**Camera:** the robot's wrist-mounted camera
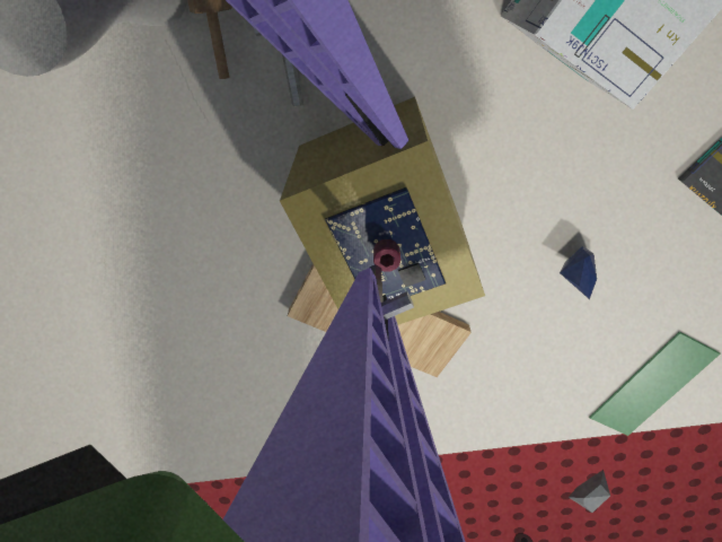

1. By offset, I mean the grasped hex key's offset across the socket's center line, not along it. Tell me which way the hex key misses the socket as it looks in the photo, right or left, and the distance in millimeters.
Left, 4 millimeters

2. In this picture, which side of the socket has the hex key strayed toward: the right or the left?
It has strayed toward the left.
